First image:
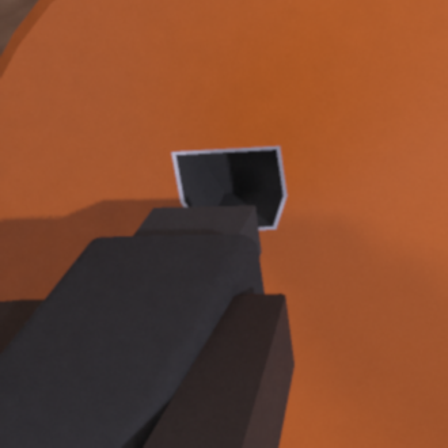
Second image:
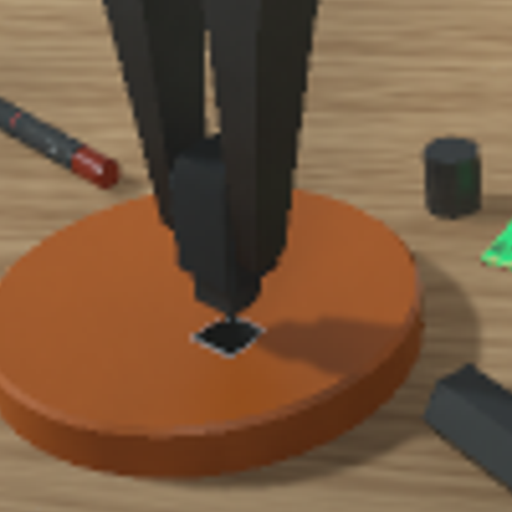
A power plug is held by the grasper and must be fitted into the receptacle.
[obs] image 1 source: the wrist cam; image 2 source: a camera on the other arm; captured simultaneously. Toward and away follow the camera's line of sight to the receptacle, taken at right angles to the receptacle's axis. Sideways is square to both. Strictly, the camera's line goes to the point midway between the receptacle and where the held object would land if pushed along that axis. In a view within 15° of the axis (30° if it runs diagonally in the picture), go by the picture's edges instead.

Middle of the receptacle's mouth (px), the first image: [233, 190]
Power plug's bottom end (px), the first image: [211, 244]
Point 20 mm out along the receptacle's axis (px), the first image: [179, 291]
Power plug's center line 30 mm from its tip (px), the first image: [92, 438]
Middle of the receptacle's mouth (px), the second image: [229, 334]
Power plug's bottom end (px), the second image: [230, 298]
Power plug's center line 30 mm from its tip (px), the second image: [222, 186]
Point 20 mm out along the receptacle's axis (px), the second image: [220, 261]
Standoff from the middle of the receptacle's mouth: 9 mm
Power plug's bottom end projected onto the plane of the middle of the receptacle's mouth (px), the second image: [234, 331]
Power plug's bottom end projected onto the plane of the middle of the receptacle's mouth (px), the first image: [233, 200]
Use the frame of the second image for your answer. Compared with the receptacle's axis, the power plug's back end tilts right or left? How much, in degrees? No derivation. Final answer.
Right, 2 deg
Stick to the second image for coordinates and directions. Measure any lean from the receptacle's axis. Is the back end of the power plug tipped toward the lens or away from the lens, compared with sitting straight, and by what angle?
Toward the lens, 2°
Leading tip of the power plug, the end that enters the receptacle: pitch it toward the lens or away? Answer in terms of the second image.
Toward the lens
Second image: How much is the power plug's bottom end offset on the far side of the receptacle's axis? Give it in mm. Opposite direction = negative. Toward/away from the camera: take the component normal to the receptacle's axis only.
1
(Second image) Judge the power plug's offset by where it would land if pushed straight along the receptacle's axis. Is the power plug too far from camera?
Yes
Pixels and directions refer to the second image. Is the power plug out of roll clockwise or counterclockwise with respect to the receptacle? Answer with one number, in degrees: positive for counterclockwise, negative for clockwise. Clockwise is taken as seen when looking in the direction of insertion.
-1
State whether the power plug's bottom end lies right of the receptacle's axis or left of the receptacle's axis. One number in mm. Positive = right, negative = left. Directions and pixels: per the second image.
1
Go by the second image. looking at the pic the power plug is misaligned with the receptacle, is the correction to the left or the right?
to the left
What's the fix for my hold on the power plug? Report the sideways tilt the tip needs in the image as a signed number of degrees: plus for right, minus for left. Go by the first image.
-3°
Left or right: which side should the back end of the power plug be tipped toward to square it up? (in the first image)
Right
